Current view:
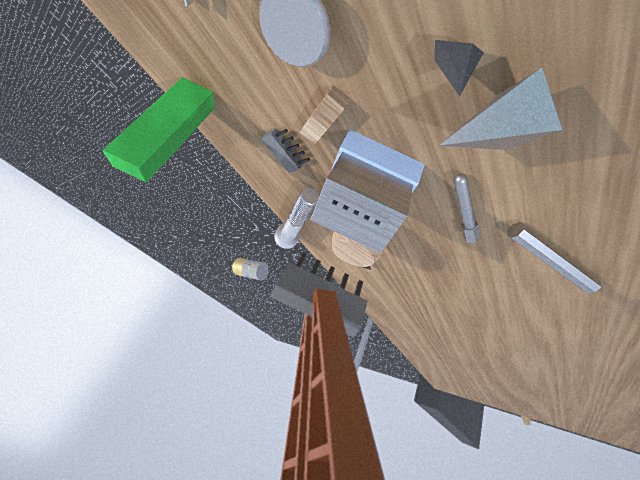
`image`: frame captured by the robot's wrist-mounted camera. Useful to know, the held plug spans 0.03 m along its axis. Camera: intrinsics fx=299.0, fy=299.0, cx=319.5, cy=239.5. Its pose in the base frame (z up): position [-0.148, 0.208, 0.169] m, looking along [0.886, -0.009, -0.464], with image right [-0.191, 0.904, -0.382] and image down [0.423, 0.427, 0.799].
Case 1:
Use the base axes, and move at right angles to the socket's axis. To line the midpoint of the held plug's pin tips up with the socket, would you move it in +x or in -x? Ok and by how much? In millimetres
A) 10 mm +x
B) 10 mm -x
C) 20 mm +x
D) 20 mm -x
A
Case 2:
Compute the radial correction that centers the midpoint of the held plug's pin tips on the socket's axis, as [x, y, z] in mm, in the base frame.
[9.6, 2.1, 2.8]
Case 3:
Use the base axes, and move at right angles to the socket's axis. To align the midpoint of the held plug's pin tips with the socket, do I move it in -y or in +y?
+y
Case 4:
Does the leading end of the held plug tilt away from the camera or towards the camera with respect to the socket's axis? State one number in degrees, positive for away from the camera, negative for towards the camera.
6
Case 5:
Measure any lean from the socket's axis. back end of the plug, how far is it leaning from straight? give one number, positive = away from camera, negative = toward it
-6°
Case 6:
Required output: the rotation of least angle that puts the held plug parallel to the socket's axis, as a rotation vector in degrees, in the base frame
[0, 6, 0]
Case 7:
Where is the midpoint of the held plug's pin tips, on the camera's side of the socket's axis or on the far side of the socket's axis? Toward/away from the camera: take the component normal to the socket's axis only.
camera's side
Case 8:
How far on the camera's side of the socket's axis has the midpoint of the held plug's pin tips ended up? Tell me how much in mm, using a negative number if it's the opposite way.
10
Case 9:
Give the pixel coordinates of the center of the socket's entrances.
(356, 212)
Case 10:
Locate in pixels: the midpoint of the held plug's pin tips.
(332, 268)
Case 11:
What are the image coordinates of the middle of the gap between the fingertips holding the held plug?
(320, 299)
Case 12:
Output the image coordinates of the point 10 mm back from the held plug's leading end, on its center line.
(327, 281)
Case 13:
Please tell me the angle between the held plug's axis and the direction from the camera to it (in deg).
44 deg
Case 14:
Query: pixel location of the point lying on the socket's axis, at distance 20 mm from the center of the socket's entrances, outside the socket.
(348, 231)
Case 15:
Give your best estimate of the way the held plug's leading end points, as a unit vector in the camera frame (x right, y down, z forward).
[0.28, -0.57, 0.77]
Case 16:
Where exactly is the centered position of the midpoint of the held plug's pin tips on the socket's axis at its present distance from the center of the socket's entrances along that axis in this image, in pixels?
(329, 280)
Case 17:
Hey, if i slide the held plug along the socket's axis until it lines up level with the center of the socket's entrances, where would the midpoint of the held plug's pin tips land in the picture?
(359, 200)
